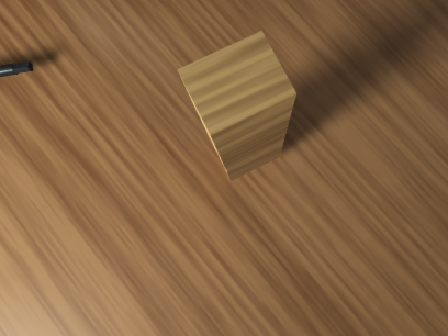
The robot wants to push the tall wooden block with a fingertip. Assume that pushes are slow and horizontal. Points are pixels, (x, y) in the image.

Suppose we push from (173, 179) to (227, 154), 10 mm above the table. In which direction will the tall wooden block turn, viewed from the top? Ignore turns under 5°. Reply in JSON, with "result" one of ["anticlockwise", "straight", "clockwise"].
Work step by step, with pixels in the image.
In the image, it goes mostly right.
The center of mass is at (242, 125). Projected to the push's height, it's at (245, 146).
The push's line passes through the center of mass.
Pushing right, through the center of mass, slides it with almost no turn.
Answer: {"result": "straight"}
